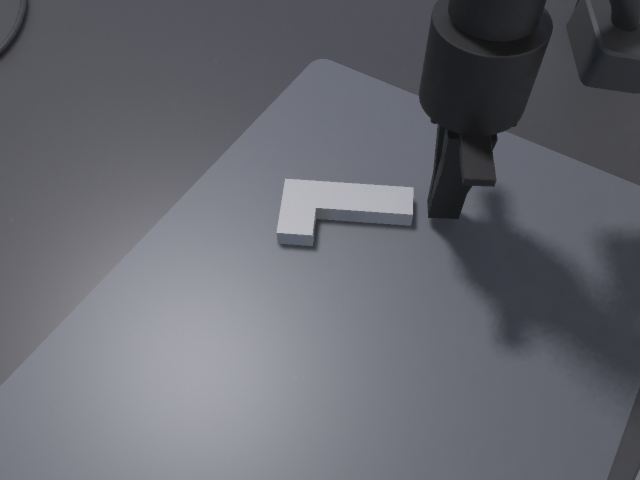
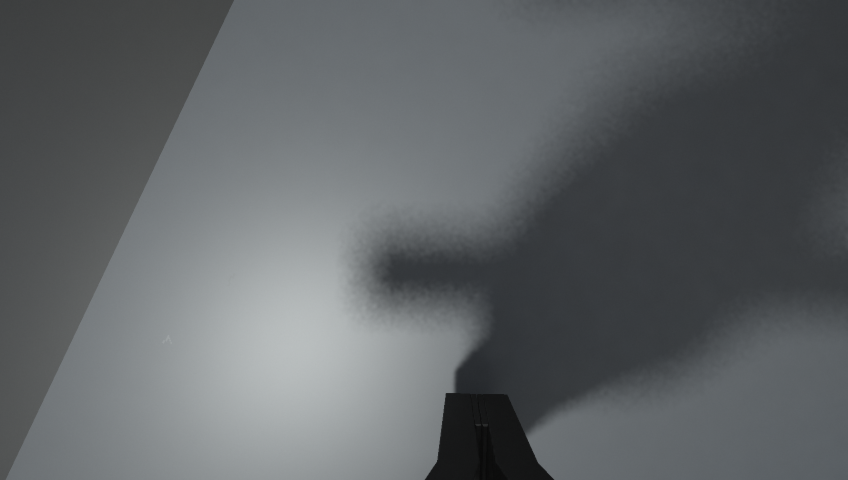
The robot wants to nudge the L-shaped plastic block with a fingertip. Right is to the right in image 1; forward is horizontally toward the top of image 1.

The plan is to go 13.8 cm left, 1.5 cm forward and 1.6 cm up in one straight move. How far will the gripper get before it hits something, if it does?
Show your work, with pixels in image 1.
Path of the gripper's tip: (442, 209) to (239, 178)
Height above the table: 0.8 cm to 2.4 cm
After 1.0 cm, a finger hits the L-shaped plastic block at (413, 194).
Answer: About 1.0 cm
